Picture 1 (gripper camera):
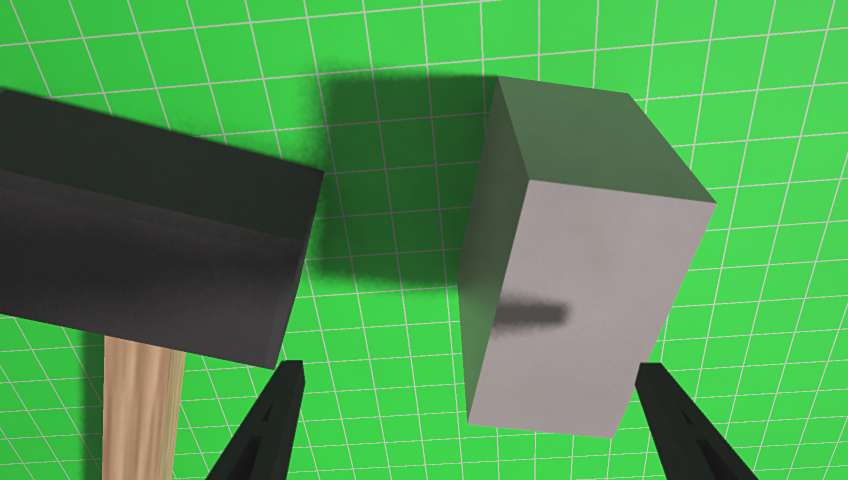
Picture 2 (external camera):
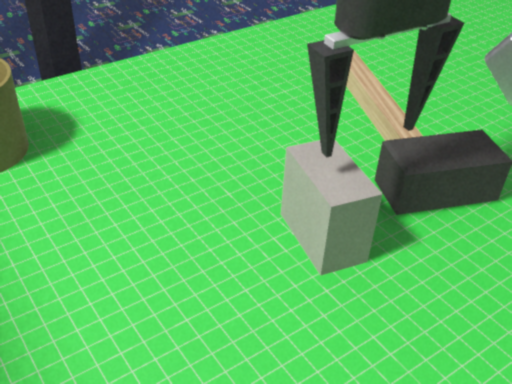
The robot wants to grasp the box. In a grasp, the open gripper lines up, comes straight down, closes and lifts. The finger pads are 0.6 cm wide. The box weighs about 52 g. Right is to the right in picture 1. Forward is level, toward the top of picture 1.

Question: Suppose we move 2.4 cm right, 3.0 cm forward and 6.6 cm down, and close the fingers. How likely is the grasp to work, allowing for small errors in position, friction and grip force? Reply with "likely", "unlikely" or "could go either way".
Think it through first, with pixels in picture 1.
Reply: Open fingertips: [421, 119] and [676, 120]
Their height above the table: 2.2 cm
Way in: clear.
The fingers overlap it by 4.7 cm from their tips.
Width at the pads: 4.0 cm
Once gripped, the pads press on it head-on.
Weight: about 52 g
Center of mass: [552, 248], 3.6 cm horizontally from the middle of where it's gripped
The pads can hold that.
Answer: likely

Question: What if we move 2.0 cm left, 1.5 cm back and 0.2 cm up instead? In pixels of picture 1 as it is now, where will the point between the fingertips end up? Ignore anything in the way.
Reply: [375, 425]

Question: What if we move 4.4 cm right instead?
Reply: [679, 373]

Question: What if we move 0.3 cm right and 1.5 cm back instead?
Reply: [482, 420]

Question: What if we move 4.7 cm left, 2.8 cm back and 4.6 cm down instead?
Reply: [297, 330]

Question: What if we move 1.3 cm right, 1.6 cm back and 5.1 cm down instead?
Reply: [503, 288]

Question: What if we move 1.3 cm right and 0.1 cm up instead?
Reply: [533, 376]
